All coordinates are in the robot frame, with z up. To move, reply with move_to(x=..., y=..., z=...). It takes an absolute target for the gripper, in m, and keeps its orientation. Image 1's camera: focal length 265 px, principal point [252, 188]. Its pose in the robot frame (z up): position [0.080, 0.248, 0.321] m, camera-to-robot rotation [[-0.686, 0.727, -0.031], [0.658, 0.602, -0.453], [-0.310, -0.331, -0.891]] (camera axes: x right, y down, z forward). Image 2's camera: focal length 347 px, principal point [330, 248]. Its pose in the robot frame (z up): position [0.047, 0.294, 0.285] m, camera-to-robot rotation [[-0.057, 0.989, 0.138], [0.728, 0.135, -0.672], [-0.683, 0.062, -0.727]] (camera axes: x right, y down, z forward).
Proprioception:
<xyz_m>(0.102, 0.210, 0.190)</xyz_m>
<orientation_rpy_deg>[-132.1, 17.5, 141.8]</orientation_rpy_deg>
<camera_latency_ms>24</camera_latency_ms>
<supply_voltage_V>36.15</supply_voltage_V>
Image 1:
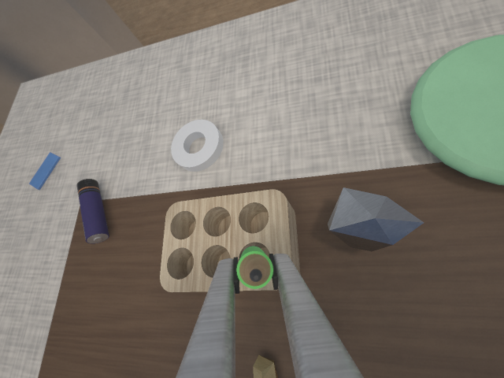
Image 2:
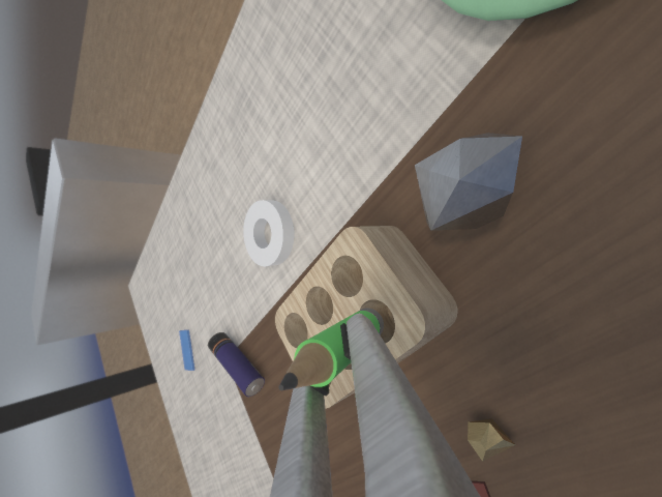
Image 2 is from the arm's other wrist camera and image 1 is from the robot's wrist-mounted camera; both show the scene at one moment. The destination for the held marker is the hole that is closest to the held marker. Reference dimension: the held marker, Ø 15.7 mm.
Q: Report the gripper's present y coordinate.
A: 0.210

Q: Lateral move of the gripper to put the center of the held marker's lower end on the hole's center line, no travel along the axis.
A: move_to(x=0.103, y=0.209, z=0.190)
